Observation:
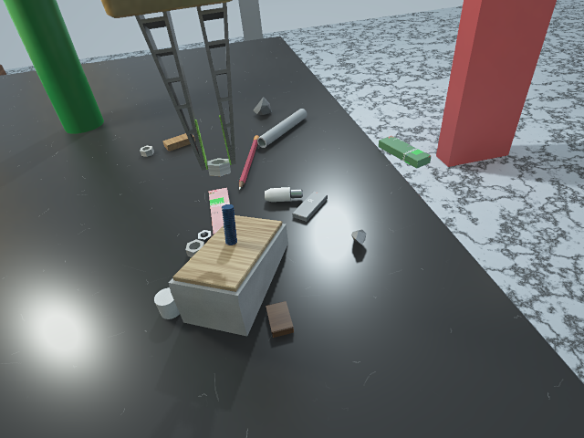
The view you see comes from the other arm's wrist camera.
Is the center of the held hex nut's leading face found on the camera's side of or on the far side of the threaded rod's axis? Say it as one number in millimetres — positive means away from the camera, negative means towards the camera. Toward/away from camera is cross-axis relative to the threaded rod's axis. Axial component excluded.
2.5
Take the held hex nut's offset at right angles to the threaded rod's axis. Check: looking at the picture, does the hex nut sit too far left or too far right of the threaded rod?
Too far left
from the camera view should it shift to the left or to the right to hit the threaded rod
to the right
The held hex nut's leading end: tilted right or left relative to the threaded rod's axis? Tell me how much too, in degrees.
right, 2°
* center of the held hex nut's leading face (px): (219, 172)
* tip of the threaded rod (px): (227, 206)
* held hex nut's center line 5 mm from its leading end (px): (218, 166)
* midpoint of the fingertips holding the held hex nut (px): (219, 166)
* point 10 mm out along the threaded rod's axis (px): (226, 195)
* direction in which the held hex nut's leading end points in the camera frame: [0.06, 0.89, 0.45]
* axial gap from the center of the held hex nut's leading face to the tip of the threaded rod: 27.8 mm
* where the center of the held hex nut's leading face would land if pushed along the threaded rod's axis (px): (223, 205)
